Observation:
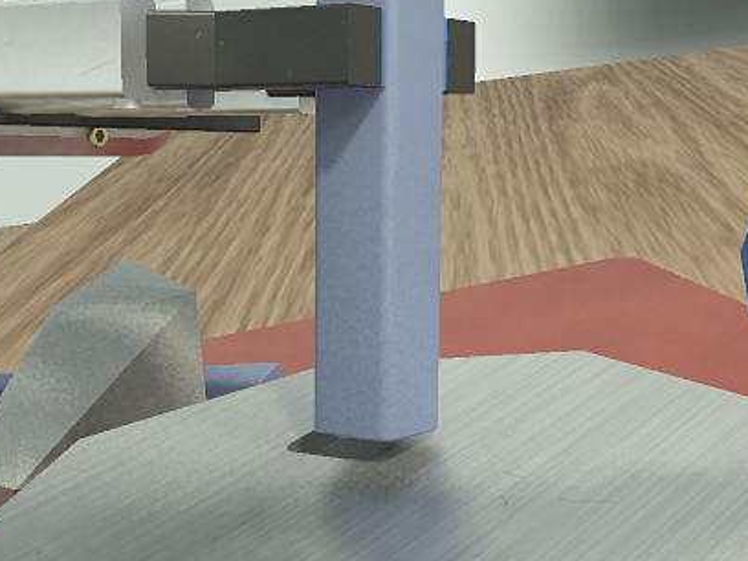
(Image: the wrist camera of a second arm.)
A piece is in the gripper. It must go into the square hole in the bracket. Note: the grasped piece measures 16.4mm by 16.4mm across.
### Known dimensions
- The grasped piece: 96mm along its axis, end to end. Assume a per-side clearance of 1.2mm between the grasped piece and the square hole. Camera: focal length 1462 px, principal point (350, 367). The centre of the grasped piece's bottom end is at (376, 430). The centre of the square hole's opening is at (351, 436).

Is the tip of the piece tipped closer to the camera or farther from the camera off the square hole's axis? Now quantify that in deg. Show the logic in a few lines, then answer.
If it were straight, the piece would be seen about 70° from end-on
It's seen about 80° from end-on
Its rear end leans 80 - 70 = 10° farther from the camera, so its tip points closer to the camera
So: 10° closer
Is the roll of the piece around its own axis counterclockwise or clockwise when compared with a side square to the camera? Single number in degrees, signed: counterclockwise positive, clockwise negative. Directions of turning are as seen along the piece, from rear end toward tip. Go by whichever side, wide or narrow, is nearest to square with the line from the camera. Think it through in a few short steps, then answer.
Across its tip, its midline runs from (340, 425) to (413, 435)
Square to the camera, that would run from (331, 430) to (421, 431)
So it's rolled about 35° clockwise
So: -35
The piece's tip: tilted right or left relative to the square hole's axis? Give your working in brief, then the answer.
Tip at (376, 430)
50 mm back along its center line: (379, 135)
If it were straight, that would be at (334, 141)
The difference has a component of 45.8 px right
At about 6.1 px/mm, that's 45.8 / 6.1 = 7.5 mm
Its rear end leans asin(7.5 / 50) = 9° that way, so its tip points left
So: Left
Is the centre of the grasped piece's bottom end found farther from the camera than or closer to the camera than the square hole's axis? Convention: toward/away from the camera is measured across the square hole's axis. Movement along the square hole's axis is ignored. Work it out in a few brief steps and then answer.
Tip at (376, 430), square hole at (351, 436)
Gap along the axis ≈ 3.3 mm
Pushed straight in, it lands at (378, 448)
Its miss has a component of 15.9 px closer to the camera
Scale that way ≈ 1.95 px/mm
Offset = 15.9 / 1.95 = 8.2 mm
So: Closer
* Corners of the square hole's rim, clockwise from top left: (278, 449), (342, 413), (424, 423), (362, 461)
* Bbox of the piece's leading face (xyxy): [312, 419, 438, 442]
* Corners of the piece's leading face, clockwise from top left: (312, 431), (366, 419), (438, 429), (387, 442)
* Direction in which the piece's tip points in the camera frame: [-0.01, 0.99, 0.14]
